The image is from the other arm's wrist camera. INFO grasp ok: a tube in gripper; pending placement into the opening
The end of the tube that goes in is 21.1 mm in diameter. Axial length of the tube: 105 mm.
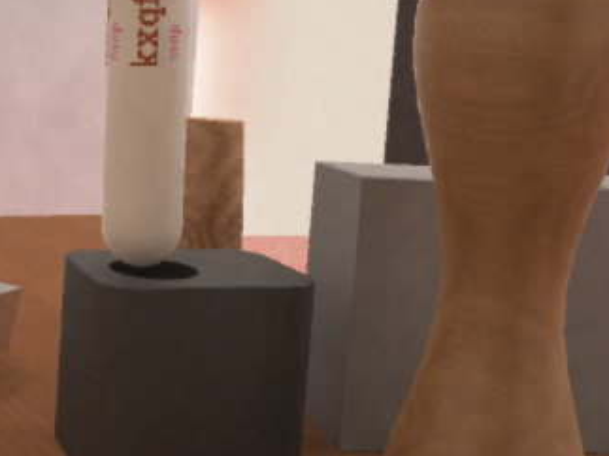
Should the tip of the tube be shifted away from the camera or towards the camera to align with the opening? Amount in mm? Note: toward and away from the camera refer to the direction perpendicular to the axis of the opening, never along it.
Hard to tell from this view: somewhere between 7 mm towards and 2 mm away. I'd look again from closer, or from another side.

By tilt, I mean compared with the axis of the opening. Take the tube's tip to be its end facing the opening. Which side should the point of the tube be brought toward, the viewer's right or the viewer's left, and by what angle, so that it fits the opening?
The viewer's left, 2°

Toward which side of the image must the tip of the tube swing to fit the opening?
Left
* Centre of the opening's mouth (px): (153, 268)
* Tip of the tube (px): (140, 265)
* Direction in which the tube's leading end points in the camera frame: [-0.03, 1.00, 0.06]
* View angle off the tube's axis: 79°
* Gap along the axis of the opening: 0 mm
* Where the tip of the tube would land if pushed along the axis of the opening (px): (140, 266)
